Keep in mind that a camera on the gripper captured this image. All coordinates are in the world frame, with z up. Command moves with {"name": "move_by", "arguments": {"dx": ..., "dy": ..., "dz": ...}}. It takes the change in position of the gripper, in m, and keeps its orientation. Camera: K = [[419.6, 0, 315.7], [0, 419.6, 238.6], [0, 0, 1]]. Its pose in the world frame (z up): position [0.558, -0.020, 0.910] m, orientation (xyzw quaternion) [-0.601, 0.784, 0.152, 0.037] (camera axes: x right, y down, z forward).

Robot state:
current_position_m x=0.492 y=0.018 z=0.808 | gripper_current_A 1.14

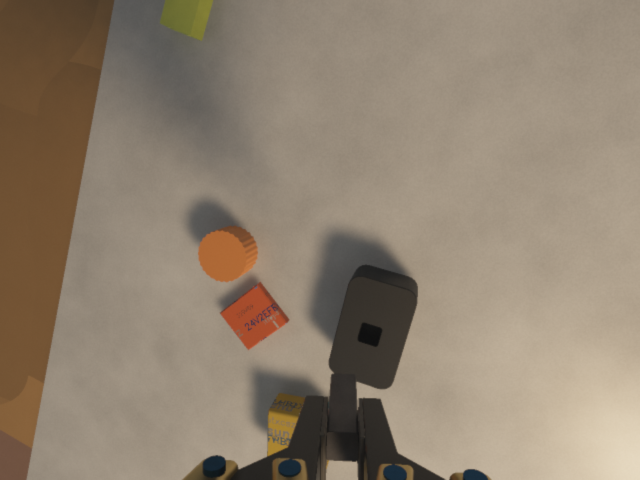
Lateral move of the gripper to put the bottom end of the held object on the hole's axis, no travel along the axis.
{"name": "move_by", "arguments": {"dx": -0.003, "dy": -0.002, "dz": 0.000}}
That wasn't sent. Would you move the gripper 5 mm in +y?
{"name": "move_by", "arguments": {"dx": 0.000, "dy": 0.005, "dz": 0.000}}
